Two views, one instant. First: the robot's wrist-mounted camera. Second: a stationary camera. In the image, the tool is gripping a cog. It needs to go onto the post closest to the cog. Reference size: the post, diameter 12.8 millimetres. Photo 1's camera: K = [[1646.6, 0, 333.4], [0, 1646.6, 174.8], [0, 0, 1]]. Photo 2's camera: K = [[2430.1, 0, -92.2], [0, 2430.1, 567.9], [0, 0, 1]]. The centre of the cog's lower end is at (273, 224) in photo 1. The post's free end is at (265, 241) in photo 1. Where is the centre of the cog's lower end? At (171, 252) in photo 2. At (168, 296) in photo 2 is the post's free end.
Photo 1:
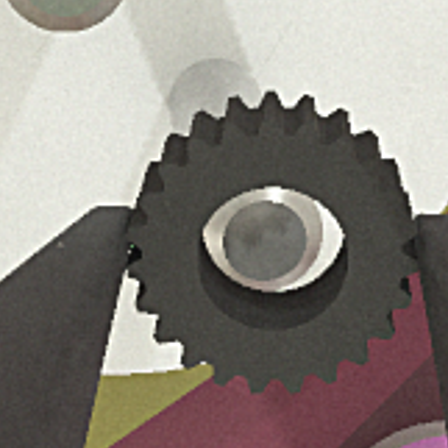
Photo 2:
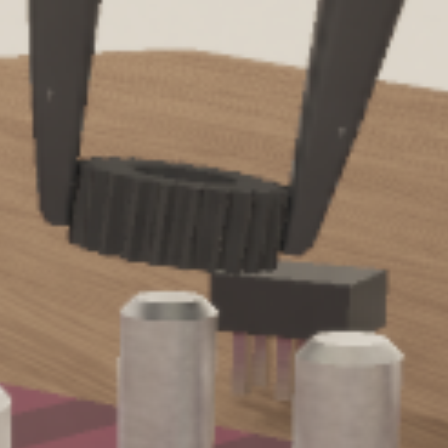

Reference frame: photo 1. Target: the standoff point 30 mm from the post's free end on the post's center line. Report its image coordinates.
(305, 353)

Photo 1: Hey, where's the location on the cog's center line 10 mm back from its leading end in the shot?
(272, 259)

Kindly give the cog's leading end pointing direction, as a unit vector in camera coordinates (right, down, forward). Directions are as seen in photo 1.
[-0.03, -0.29, 0.96]

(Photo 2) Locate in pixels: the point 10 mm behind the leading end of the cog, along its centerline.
(183, 176)

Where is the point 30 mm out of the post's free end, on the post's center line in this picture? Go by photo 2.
(173, 65)

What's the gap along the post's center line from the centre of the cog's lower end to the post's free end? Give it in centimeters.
0.65 cm

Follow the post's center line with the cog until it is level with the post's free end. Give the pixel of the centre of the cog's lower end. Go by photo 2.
(170, 302)

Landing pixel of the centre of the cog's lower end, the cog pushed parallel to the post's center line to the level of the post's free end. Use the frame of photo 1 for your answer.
(265, 205)

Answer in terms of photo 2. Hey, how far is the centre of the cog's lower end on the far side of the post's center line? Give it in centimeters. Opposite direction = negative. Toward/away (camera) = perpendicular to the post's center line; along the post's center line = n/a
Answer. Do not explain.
-0.39

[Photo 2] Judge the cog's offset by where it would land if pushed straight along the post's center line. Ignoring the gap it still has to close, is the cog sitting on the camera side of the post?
Yes

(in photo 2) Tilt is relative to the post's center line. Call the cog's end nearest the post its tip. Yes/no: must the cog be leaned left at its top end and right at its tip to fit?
yes

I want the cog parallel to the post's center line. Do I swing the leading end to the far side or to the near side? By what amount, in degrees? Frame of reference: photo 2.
far side, 1°

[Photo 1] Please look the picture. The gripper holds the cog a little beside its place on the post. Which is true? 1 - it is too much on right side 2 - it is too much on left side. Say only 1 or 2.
1

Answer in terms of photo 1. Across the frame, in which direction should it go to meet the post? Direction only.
left

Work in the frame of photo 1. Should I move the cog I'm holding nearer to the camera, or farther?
I should move it farther.

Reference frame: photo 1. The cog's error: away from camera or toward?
Toward the camera.
